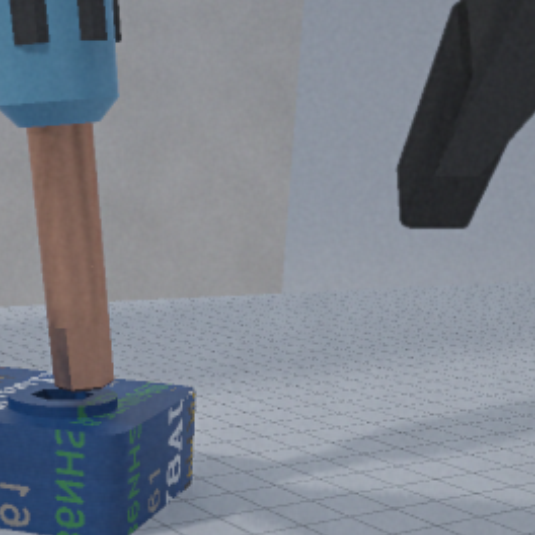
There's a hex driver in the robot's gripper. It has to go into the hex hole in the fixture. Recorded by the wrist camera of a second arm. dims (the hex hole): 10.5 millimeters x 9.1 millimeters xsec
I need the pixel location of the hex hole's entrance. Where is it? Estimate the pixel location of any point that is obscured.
[62, 394]
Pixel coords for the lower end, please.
[84, 385]
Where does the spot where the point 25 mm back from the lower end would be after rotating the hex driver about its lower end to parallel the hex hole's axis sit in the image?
[85, 219]
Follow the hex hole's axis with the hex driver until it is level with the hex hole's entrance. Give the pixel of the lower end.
[84, 398]
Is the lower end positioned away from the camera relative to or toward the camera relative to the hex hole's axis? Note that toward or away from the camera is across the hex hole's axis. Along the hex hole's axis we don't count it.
Toward
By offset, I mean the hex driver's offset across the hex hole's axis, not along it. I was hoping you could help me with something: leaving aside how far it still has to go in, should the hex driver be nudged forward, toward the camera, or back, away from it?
back
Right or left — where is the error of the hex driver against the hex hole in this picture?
Right
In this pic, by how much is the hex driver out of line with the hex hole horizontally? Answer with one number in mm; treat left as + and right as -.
-3.5 mm
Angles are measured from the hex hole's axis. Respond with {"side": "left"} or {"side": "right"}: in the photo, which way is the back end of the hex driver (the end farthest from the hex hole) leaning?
{"side": "left"}
